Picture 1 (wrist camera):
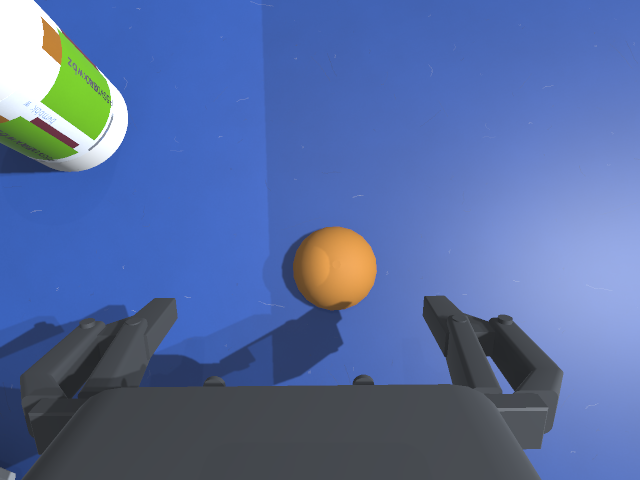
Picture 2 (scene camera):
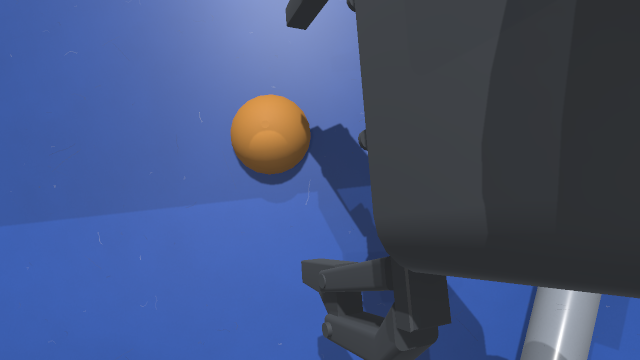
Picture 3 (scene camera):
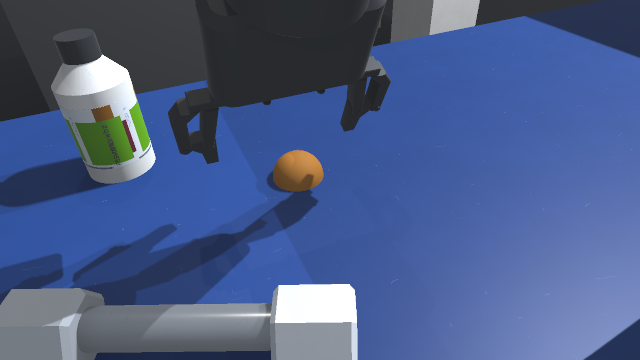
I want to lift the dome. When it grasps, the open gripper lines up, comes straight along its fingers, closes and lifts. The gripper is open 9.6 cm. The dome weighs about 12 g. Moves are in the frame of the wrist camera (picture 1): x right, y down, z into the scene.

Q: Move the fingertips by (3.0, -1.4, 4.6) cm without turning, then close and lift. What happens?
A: It's held firmly, and lifts cleanly.

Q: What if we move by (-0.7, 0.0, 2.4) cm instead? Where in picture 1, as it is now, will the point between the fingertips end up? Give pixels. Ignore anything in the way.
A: (286, 298)

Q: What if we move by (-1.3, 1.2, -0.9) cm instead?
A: (264, 343)

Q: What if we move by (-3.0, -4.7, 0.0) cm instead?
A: (223, 187)

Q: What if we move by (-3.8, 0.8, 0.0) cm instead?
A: (203, 328)
